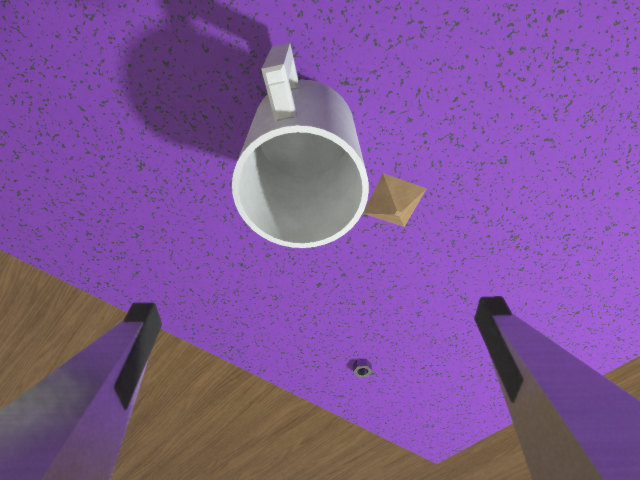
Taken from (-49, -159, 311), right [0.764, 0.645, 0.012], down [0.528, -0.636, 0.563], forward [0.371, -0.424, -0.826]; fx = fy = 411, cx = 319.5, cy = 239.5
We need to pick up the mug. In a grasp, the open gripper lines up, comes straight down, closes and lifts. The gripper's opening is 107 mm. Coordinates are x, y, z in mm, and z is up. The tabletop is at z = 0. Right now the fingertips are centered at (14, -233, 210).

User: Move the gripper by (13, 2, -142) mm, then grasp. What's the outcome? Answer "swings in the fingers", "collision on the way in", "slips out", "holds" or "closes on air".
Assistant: collision on the way in

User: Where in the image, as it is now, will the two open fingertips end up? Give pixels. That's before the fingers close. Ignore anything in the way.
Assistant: (249, 161) and (418, 158)
